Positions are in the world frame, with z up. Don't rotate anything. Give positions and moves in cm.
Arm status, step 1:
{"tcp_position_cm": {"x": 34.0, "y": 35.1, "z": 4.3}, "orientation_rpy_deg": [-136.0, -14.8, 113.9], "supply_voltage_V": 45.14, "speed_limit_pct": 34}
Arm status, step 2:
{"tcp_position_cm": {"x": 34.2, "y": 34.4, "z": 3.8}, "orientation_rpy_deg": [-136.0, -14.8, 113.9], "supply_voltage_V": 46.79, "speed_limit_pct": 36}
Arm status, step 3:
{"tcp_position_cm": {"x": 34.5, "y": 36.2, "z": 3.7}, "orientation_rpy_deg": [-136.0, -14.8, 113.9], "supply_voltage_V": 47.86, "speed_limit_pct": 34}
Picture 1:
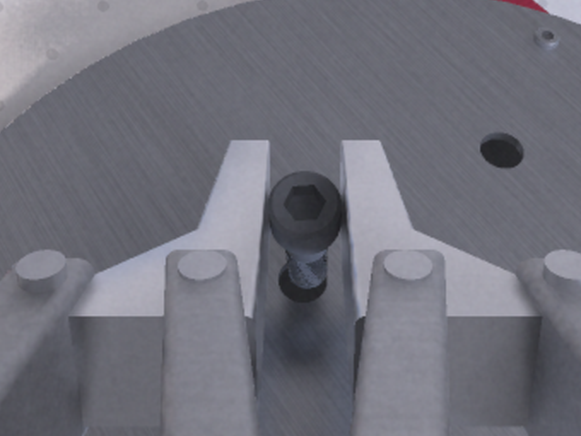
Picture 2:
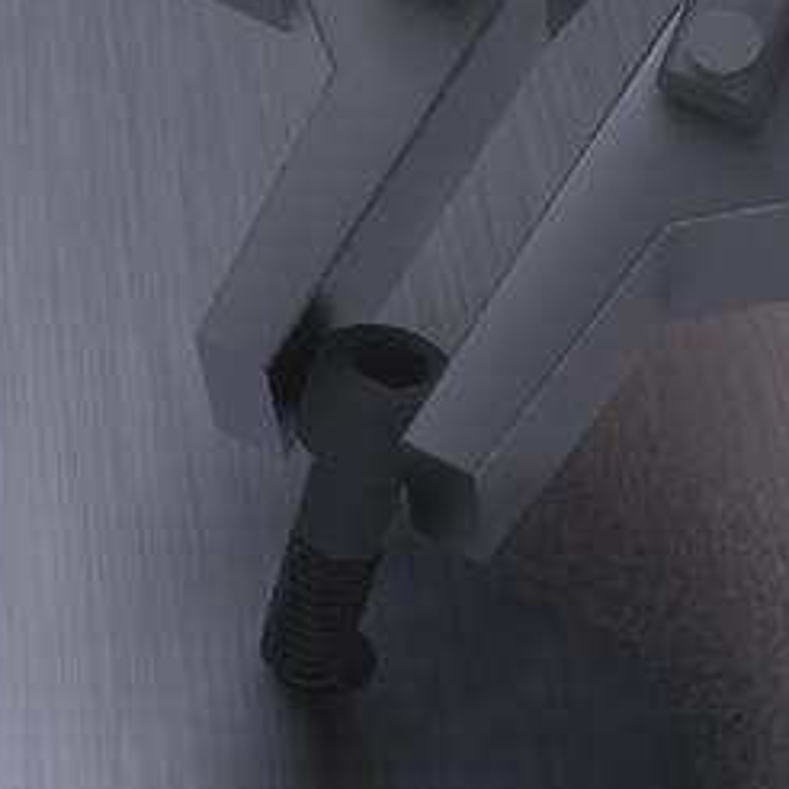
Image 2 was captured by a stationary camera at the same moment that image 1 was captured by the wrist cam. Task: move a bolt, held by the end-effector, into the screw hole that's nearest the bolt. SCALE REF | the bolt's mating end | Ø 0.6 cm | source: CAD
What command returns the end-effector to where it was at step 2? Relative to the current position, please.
{"x": -0.3, "y": -1.8, "z": 0.1}

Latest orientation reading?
[-136.0, -14.8, 113.9]
